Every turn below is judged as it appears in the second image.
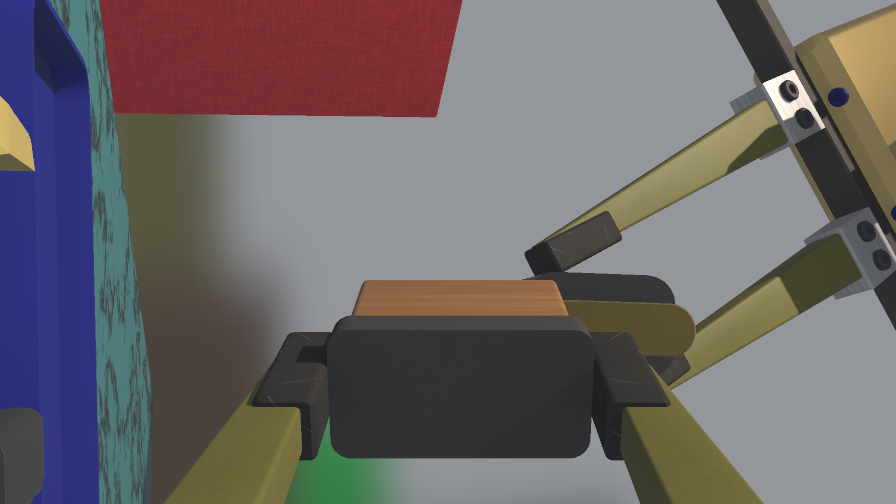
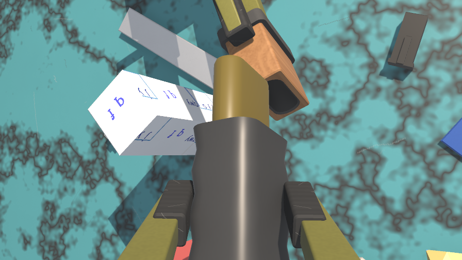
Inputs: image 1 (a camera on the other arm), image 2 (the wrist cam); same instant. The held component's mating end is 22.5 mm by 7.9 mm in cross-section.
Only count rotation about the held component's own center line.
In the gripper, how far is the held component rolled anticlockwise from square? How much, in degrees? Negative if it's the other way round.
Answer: 29
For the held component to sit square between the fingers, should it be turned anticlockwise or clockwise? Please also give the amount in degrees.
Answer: 29° clockwise
